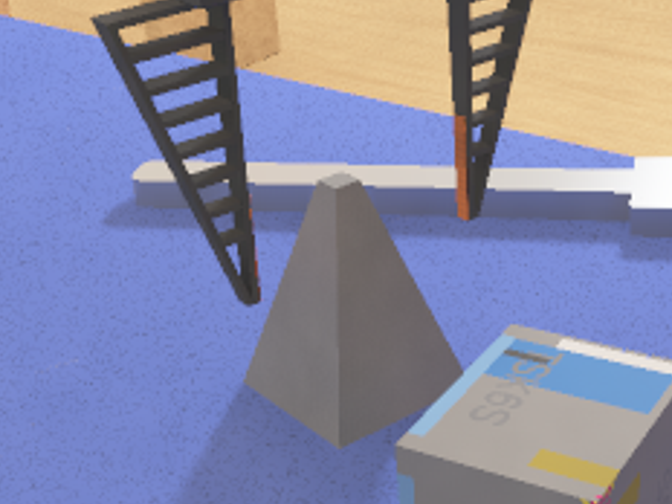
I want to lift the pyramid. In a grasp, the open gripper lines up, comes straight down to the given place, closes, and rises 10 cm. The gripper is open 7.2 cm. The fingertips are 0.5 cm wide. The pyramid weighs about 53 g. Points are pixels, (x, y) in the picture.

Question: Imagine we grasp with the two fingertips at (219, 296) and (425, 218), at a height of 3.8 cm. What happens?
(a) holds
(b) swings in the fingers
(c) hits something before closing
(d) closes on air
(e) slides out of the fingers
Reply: a
